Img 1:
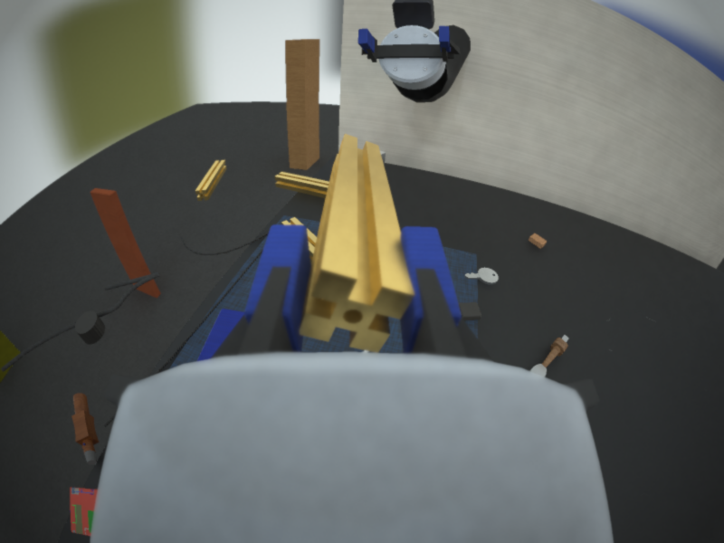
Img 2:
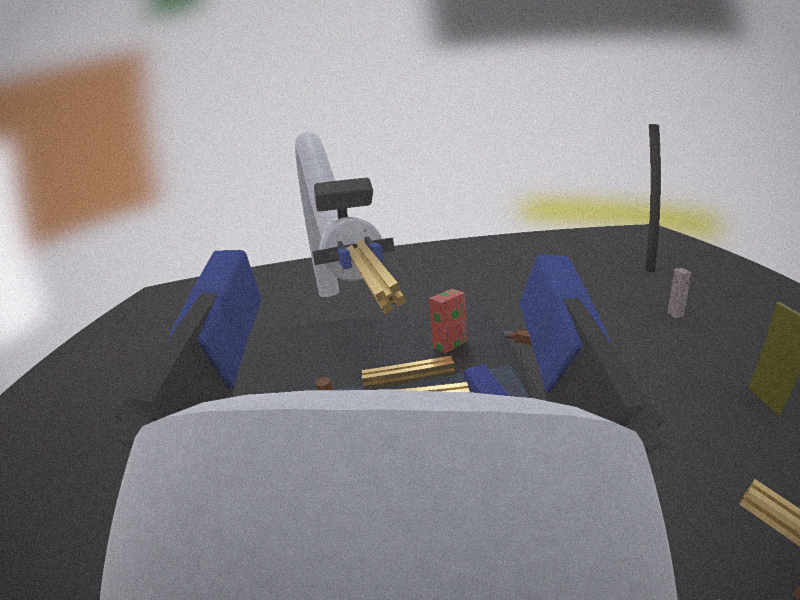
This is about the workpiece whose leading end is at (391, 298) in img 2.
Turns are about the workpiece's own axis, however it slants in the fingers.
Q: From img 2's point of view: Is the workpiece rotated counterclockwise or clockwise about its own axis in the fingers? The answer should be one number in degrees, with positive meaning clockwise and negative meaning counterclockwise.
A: -19
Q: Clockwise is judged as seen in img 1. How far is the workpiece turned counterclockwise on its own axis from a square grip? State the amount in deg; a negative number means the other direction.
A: -19
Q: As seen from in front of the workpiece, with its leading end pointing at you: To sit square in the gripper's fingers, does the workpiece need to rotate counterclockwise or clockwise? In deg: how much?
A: clockwise, 19 degrees
